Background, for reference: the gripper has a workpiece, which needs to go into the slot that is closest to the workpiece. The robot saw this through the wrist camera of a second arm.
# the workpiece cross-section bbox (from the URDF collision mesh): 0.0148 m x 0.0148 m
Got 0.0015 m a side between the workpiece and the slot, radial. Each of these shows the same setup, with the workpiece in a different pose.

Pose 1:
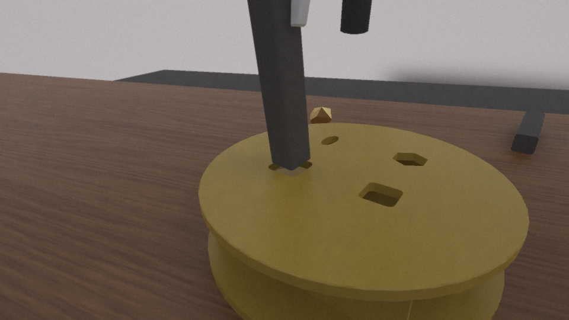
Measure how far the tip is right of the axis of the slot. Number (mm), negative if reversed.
0
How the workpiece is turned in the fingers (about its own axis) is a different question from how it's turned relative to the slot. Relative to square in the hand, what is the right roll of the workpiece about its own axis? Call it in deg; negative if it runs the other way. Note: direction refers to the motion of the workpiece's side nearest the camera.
-8
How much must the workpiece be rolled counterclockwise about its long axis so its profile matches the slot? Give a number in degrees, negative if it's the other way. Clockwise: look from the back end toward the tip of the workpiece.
+8
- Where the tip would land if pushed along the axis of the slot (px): [291, 165]

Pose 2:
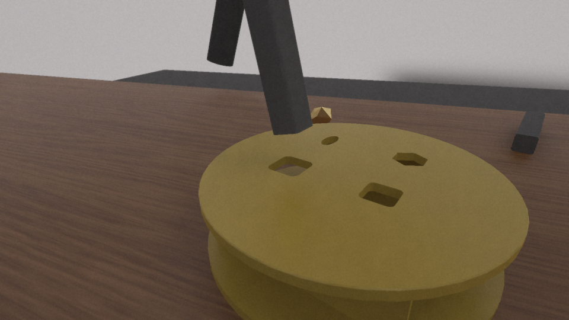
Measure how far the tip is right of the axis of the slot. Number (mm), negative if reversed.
+2
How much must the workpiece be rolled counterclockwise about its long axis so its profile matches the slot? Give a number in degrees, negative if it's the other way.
-1
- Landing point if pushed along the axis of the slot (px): [293, 165]
